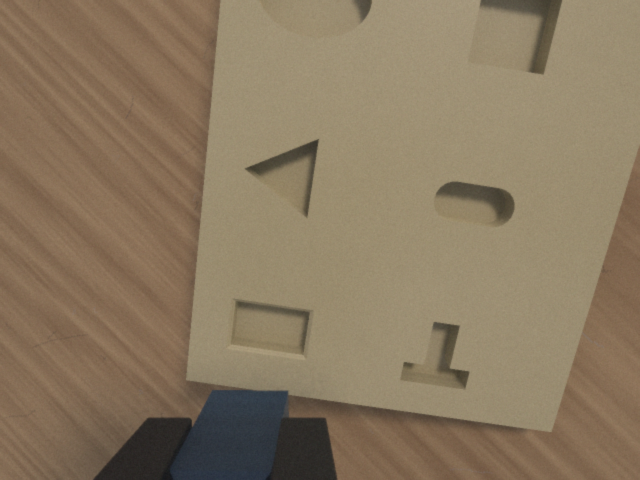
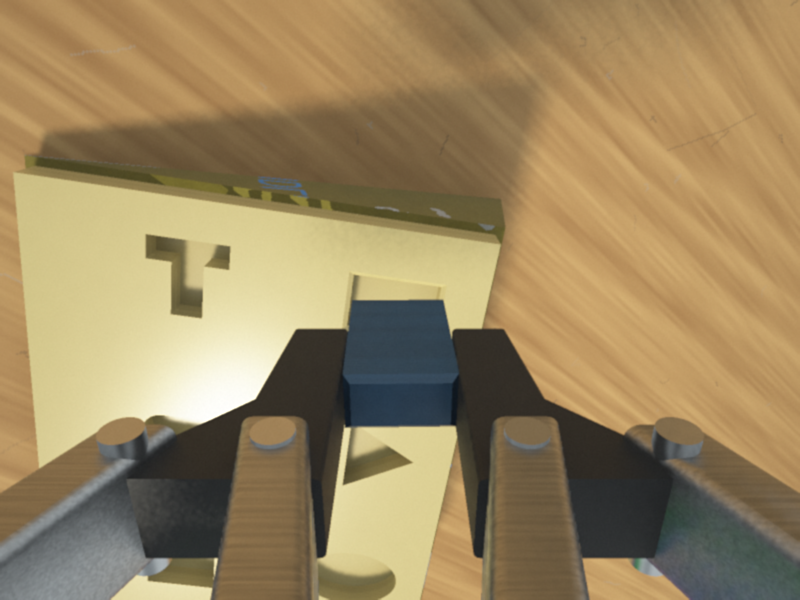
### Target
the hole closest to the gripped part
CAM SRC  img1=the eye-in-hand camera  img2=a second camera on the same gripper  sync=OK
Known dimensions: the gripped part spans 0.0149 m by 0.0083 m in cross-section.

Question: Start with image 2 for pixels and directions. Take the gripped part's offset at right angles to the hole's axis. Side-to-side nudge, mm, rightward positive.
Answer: -0.8 mm
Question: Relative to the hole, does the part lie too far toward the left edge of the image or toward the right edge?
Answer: It lies too far toward the right edge.
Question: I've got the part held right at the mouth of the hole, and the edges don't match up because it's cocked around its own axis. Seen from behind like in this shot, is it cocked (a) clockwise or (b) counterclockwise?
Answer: b
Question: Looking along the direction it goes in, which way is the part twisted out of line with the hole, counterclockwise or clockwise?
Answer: It's twisted 9° counterclockwise out of line.
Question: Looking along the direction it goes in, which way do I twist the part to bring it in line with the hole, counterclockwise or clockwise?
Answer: Twist it 9° clockwise.
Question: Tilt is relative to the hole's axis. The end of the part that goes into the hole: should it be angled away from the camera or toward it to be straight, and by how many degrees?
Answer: Away from the camera, 2°
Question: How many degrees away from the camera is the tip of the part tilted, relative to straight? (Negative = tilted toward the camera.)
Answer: -2°
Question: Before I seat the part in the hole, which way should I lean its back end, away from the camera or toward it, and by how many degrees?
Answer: Toward the camera, by 2 degrees.
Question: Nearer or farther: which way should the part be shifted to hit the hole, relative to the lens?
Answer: Farther
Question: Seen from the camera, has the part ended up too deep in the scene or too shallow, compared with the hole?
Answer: Too shallow
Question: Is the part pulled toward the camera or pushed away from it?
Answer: pulled
